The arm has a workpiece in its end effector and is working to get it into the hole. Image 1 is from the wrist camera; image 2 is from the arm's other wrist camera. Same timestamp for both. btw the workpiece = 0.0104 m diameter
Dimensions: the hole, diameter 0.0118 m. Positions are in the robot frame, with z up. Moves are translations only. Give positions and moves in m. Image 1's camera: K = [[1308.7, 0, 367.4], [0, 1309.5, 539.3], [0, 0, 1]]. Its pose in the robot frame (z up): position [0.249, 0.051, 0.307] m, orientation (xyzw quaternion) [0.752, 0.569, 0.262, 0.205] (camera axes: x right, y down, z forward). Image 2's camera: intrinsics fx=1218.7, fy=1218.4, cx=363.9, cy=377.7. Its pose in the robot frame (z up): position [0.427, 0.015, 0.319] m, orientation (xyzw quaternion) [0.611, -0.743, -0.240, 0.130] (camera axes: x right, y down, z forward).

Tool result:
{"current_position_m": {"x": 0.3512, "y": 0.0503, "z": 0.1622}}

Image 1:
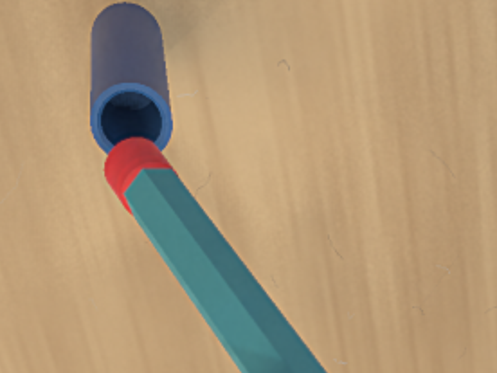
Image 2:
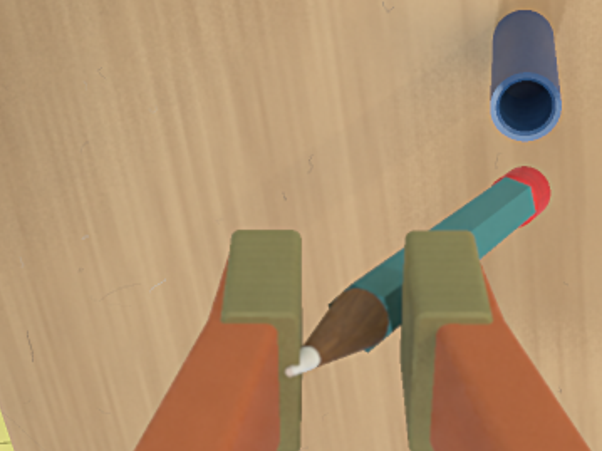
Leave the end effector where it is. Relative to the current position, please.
{"x": 0.0000, "y": 0.0000, "z": 0.0000}
